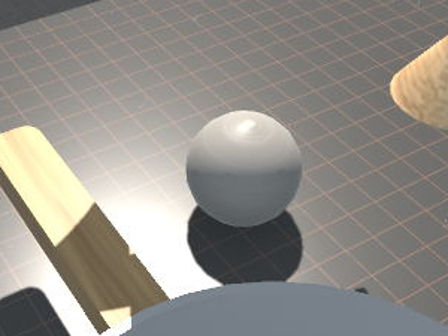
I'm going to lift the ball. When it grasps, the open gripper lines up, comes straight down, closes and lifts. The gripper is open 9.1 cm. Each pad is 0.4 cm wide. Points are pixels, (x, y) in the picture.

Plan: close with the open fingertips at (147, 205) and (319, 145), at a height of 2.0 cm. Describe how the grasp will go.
It's held firmly, and lifts cleanly.
